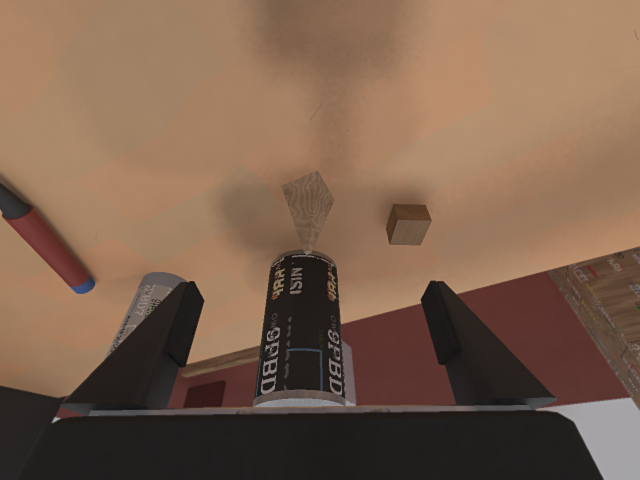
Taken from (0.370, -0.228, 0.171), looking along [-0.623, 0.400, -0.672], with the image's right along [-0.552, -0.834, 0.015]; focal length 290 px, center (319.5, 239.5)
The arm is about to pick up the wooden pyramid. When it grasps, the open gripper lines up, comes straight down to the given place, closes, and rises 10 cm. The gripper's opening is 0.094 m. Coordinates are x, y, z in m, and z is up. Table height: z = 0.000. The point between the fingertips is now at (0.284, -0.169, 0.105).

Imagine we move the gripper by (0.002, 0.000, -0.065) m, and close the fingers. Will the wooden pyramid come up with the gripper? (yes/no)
no
